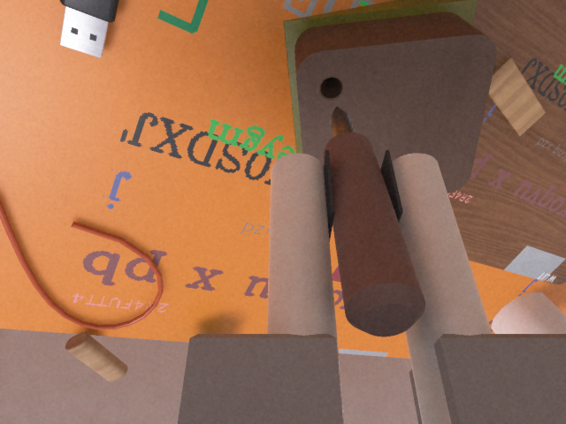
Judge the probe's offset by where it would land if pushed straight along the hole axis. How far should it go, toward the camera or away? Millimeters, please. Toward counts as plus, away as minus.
-0.7 mm

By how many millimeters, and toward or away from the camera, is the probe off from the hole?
0.7 mm toward the camera.

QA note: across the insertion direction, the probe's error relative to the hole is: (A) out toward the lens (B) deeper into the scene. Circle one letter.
A
